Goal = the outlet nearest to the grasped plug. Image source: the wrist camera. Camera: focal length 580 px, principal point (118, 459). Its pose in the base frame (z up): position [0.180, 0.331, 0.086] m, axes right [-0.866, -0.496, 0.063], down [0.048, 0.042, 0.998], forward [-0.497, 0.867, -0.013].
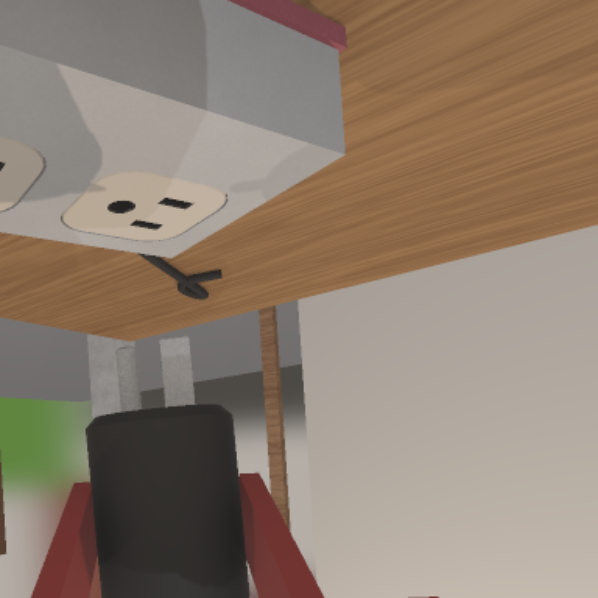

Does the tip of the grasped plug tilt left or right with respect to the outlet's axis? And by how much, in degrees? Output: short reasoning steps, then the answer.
Tip at (151, 345)
50 mm back along its center line: (171, 562)
If it were straight, that would be at (164, 563)
The difference has a component of 7.0 px right
At about 4.39 px/mm, that's 7.0 / 4.39 = 1.6 mm
Its back end leans asin(1.6 / 50) = 2° that way, so its tip points left
So: 2 deg left

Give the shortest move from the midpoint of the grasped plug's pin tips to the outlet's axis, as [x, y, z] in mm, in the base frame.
[-2.6, 3.8, 0.0]

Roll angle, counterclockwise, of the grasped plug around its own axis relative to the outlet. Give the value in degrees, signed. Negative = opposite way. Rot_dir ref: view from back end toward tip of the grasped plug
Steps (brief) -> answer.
Across its tip, its midline runs from (115, 349) to (186, 341)
Matched to the outlet, that would run from (120, 344) to (180, 345)
So it's rolled about 34° counterclockwise
So: 34

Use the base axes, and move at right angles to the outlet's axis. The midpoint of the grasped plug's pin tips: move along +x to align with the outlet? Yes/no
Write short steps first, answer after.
Move right ≈ 0.1 mm, along [-0.83, -0.56, 0.00]
Move farther from the camera ≈ 4.6 mm, along [-0.56, 0.83, 0.00]
x: 0.1 × -0.83 + 4.6 × -0.56 = -2.7 mm
So: no

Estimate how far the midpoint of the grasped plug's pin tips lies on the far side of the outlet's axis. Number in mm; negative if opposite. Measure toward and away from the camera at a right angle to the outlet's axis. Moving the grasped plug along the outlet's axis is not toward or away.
-4.6

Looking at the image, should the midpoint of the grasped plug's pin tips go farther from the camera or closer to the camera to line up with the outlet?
farther

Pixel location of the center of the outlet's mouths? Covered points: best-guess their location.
(142, 211)

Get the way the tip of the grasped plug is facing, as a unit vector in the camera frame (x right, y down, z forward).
[-0.10, -1.00, 0.00]

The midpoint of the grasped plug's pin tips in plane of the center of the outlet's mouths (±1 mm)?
no

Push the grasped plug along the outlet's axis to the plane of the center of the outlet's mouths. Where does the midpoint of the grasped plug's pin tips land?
(142, 202)

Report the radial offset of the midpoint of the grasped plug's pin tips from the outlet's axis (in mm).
4.6
